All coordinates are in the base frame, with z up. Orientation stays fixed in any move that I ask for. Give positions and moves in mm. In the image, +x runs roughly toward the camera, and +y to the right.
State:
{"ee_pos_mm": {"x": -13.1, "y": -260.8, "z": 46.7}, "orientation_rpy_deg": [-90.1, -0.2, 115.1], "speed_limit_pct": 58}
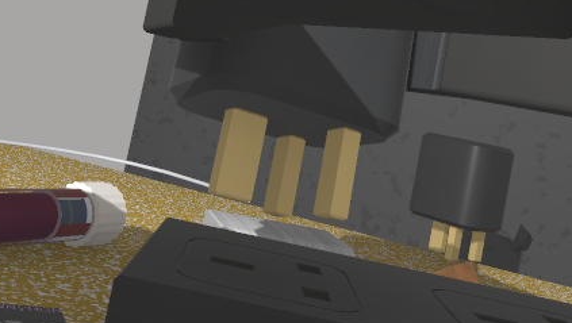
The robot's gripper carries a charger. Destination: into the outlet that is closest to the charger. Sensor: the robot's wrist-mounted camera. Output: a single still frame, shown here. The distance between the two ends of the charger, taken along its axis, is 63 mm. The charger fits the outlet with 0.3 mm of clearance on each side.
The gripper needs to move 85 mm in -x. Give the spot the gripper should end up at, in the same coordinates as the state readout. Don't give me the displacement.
{"x": -98.1, "y": -260.8, "z": 46.7}
